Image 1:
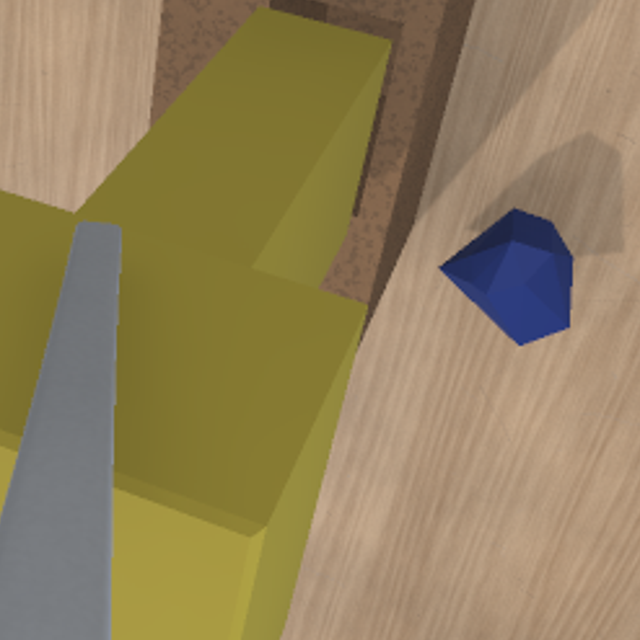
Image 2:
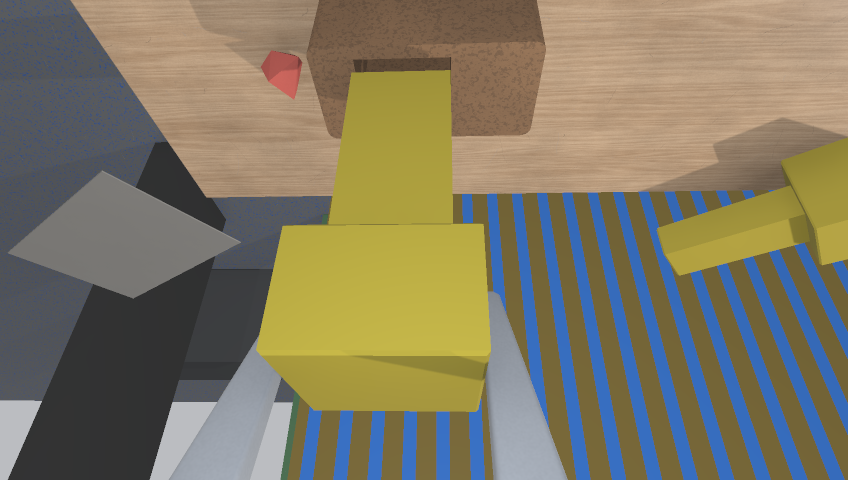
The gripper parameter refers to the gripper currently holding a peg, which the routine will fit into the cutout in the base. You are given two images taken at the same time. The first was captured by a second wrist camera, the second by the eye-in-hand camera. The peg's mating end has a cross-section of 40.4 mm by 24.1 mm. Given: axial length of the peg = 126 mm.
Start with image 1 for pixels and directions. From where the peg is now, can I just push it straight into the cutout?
Yes. It's lined up and straight, so guide it straight in.

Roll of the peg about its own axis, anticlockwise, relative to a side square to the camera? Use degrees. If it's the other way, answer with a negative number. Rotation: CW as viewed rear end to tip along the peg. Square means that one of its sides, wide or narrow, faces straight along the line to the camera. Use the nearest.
20

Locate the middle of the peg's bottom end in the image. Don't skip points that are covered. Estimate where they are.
(306, 122)

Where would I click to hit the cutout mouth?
(316, 107)

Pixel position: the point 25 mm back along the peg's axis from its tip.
(264, 185)

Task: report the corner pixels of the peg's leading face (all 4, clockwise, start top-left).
(266, 11), (385, 42), (343, 225), (236, 193)

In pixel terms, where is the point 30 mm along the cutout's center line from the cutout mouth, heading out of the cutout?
(267, 180)

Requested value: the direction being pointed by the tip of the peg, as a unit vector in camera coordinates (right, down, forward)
[0.37, -0.54, 0.76]

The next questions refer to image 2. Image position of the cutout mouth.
(404, 82)

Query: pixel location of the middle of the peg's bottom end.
(403, 93)

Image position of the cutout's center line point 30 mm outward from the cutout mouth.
(401, 132)

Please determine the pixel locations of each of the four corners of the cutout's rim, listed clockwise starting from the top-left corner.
(352, 59), (451, 57), (450, 103), (361, 105)

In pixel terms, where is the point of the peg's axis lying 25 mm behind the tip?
(400, 135)

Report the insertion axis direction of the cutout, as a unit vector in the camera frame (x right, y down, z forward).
[0.02, -0.84, 0.54]

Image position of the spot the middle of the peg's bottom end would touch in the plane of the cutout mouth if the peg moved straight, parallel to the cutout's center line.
(403, 82)

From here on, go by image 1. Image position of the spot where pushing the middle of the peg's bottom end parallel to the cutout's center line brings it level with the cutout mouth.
(316, 107)
